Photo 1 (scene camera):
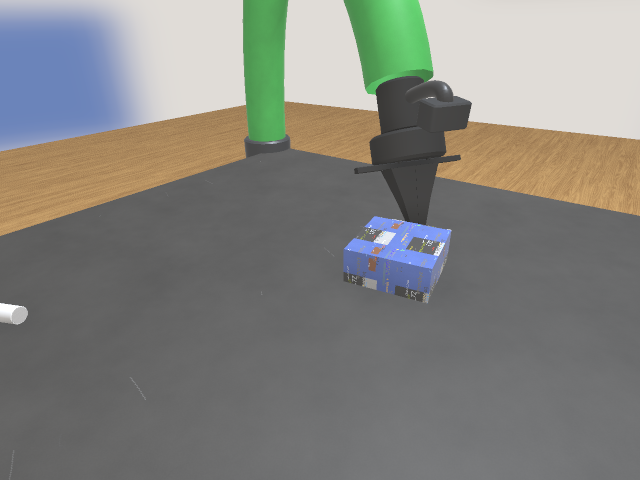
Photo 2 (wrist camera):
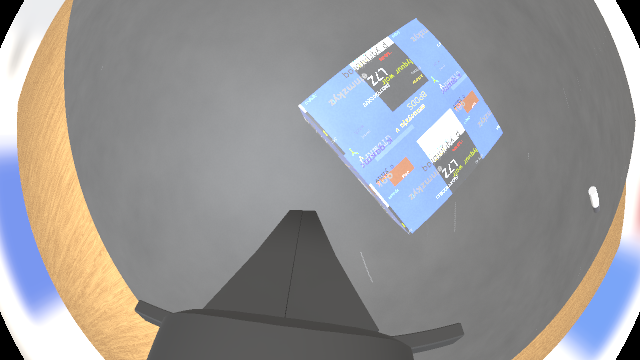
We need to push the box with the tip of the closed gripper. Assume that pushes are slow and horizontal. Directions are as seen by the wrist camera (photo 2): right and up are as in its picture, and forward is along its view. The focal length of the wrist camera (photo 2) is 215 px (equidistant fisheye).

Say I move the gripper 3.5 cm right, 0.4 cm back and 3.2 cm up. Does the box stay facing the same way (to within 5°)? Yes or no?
Yes

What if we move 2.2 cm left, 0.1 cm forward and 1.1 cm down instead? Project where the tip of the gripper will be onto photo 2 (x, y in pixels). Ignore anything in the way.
(266, 232)

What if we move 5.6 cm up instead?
(303, 114)
